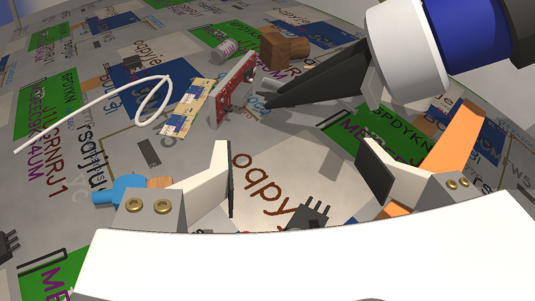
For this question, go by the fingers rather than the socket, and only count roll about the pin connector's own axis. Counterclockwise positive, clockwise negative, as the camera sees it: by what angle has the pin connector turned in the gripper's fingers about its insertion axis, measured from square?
-32°

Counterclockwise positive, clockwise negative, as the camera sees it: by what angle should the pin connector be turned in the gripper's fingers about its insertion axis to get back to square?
32°

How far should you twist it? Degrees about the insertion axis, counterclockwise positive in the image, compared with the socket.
+32

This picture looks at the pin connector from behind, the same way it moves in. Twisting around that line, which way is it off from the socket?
Clockwise.

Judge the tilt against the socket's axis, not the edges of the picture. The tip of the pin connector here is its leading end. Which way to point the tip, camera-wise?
Toward the camera.

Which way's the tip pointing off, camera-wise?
Away from the camera.

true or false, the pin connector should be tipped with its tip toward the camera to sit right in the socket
true

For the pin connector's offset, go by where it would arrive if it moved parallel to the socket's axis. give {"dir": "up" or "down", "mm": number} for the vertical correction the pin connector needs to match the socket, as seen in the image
{"dir": "down", "mm": 6.0}

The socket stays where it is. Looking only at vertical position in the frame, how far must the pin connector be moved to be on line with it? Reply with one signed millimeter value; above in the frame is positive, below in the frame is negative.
-6.0 mm

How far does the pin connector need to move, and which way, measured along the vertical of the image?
6.0 mm toward the bottom
